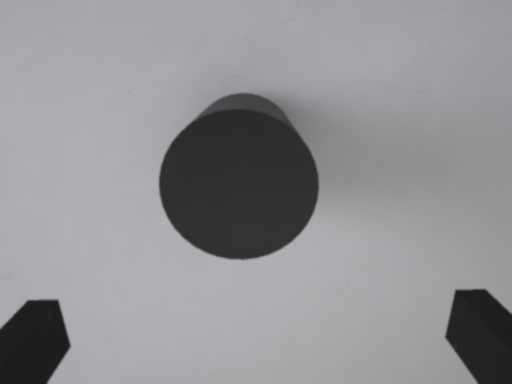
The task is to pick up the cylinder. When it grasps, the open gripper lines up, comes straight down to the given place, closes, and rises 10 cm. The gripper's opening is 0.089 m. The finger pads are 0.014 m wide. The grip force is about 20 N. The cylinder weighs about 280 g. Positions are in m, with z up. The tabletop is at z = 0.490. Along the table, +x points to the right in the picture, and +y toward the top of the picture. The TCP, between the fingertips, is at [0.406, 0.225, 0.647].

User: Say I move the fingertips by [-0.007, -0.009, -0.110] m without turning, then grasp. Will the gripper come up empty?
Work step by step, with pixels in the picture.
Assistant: Open fingertips: [160, 191] and [322, 187]
Their height above the table: 0.046 m
Way in: clear.
The fingers overlap it by 0.039 m from their tips.
Width at the pads: 0.065 m
Once gripped, the pads press on it about 15° from head-on.
Weight: about 280 g
Center of mass: [242, 163], 0.014 m horizontally from the middle of where it's gripped
The pads can hold that.
Answer: No.
